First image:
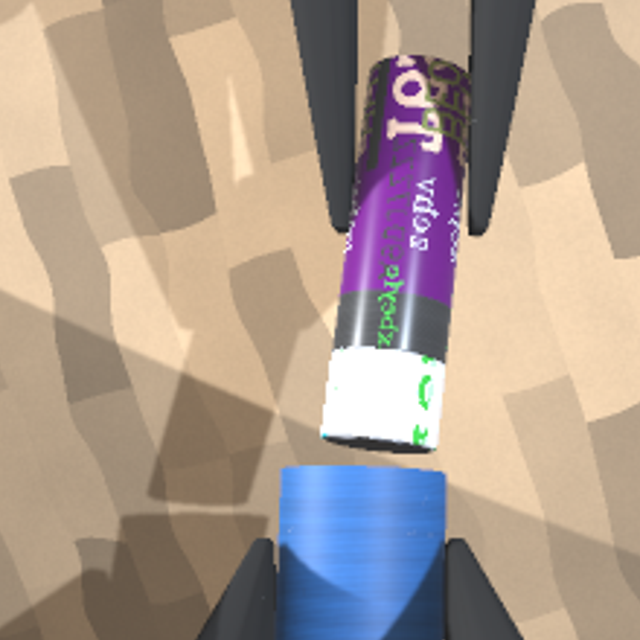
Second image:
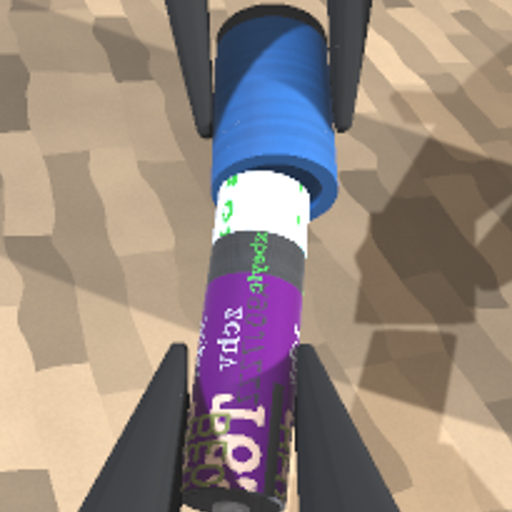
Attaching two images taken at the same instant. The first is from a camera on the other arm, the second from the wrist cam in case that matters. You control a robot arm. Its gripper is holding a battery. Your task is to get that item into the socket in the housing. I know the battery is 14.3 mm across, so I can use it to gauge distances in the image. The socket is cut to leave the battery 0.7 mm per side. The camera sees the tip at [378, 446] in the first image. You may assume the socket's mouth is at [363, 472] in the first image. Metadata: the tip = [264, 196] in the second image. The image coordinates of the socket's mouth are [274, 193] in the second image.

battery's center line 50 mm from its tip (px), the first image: [421, 77]
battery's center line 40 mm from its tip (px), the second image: [238, 436]
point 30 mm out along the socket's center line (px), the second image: [277, 360]
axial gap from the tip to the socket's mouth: 3.0 mm
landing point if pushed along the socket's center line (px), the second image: [264, 180]
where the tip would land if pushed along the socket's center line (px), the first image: [377, 470]

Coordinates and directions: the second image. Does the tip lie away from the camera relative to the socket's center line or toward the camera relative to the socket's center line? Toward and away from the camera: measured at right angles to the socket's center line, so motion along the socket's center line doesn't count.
toward

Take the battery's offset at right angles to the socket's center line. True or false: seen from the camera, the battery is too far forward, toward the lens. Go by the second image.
True

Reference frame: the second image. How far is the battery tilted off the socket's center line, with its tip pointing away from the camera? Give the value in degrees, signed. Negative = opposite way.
-1
